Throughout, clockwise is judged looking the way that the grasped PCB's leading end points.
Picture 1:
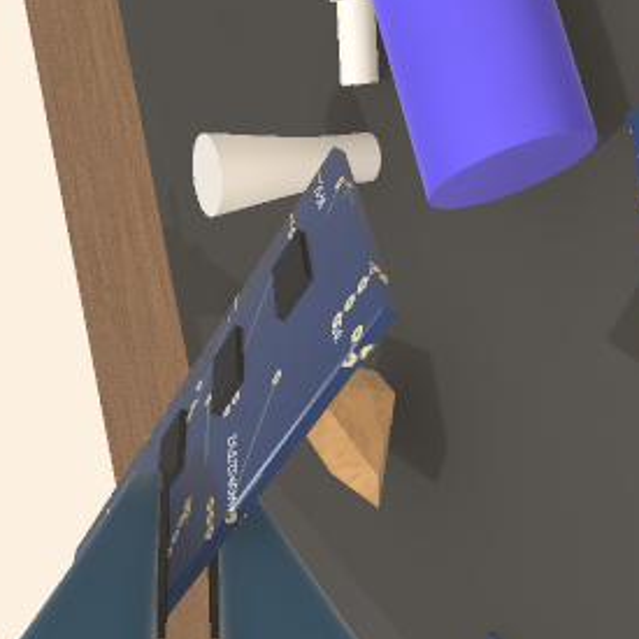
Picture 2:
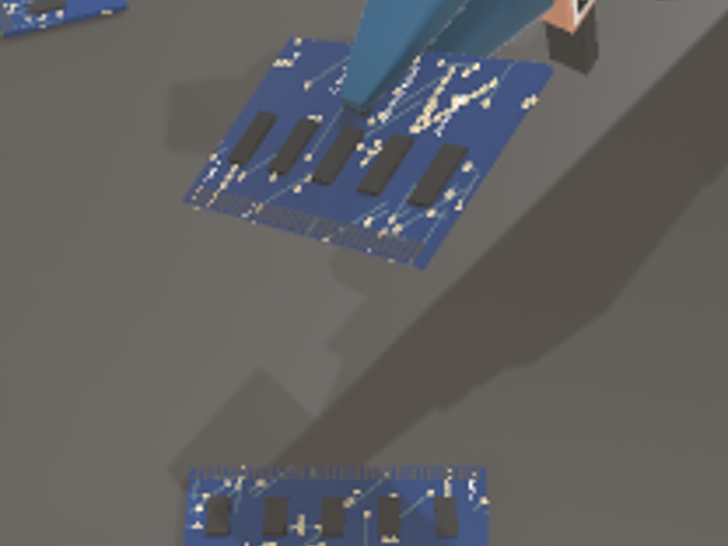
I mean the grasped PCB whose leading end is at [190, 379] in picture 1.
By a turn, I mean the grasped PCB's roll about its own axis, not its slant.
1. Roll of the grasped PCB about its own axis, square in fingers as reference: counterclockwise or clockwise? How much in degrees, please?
28 degrees clockwise
